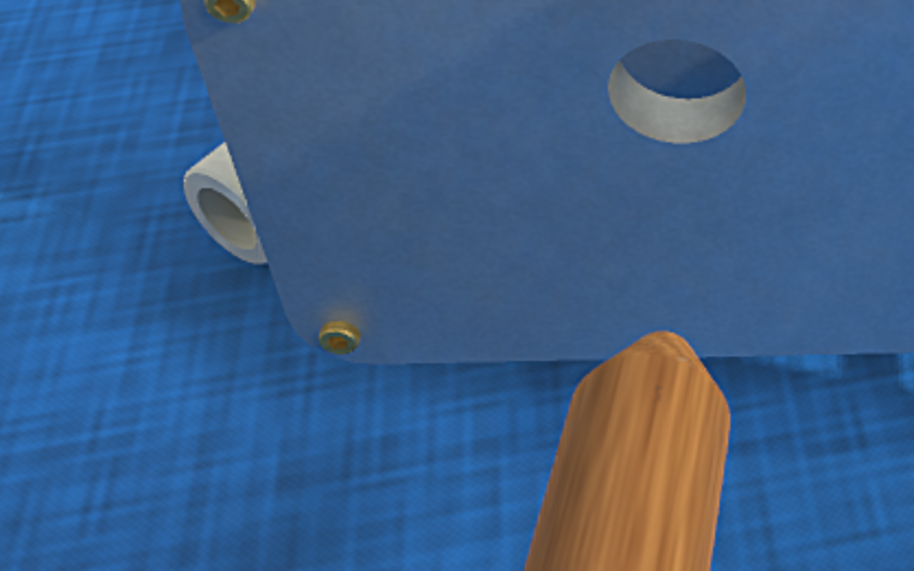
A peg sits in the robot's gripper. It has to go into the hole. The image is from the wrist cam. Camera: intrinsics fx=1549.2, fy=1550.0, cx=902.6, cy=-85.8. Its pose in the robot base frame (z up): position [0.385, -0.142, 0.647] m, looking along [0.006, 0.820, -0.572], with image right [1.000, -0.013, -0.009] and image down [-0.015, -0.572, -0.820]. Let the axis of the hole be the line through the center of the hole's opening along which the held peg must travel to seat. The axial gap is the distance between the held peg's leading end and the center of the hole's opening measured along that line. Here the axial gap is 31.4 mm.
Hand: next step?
Swing the peg's rear end 3 deg right and 11 deg farther from the camera, pivoting on its leading end. Move the peg 0.21 cm left and 0.23 cm closer to the camera. Then guide it straight in.
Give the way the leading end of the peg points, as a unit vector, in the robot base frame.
[0.01, 0.98, -0.19]
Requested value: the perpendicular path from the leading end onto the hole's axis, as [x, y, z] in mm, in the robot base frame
[-1.7, 0.0, 2.7]
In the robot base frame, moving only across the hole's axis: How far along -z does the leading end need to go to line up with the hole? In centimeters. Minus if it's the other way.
-0.27
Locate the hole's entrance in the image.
(677, 92)
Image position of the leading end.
(663, 354)
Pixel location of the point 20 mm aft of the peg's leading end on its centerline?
(626, 530)
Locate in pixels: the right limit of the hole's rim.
(745, 101)
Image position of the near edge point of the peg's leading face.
(667, 331)
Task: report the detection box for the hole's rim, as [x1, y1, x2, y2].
[608, 39, 745, 142]
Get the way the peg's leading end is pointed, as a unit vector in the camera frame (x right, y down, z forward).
[0.00, -0.40, 0.92]
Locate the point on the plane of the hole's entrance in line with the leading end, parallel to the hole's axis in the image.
(695, 111)
